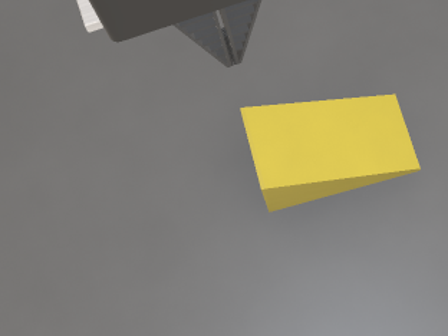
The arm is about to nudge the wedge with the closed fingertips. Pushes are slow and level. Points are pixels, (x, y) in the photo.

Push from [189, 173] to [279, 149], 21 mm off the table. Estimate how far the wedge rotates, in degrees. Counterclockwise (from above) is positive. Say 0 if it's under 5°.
0
